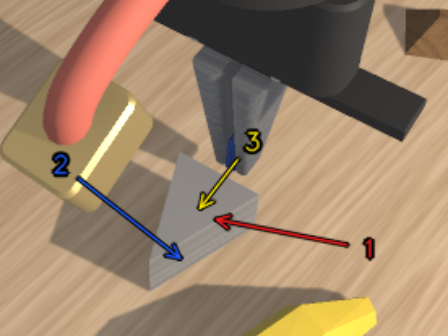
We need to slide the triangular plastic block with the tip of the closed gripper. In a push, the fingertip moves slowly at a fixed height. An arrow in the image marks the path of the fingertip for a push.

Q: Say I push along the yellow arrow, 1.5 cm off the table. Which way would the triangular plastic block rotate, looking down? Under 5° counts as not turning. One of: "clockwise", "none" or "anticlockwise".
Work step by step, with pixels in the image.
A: The push goes from (237, 159) to (200, 207).
In the image, it goes mostly down.
The center of mass is at (195, 217).
The push's line passes through the center of mass.
Pushing down, through the center of mass, slides it with almost no turn.
Answer: none
